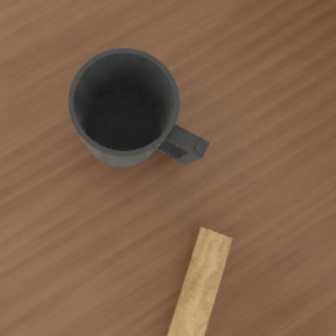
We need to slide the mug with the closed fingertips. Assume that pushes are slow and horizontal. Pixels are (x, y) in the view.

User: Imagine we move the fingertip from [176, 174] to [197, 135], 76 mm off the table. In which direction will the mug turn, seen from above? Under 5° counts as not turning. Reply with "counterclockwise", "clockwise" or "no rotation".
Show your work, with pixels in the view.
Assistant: In the view, it goes mostly up.
The center of mass is at [129, 121]. Projected to the push's height, it's at [131, 112].
The push's line passes right of the center of mass.
Pushing up, right of the center of mass, turns it counterclockwise.
Answer: counterclockwise
